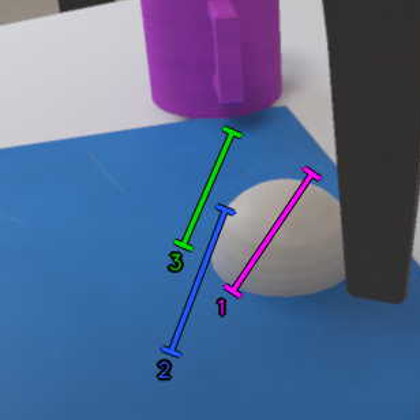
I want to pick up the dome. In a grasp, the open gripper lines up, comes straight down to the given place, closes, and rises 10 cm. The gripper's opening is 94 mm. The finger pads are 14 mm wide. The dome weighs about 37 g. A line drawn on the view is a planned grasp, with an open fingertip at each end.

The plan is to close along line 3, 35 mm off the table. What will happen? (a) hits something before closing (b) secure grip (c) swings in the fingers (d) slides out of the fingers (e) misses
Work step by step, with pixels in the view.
Open fingertips: (183, 245) and (232, 132)
Way in: clear.
Between the pads: nothing. They close 13 mm short of it.
Answer: e
